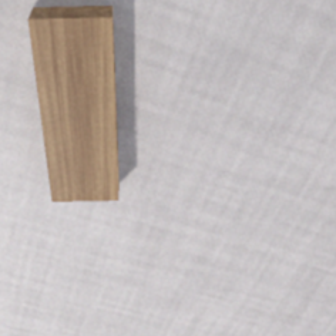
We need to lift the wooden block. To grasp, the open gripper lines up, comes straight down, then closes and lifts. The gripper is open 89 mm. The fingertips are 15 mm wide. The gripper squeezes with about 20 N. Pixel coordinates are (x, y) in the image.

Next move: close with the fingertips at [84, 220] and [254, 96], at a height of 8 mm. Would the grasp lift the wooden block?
No.
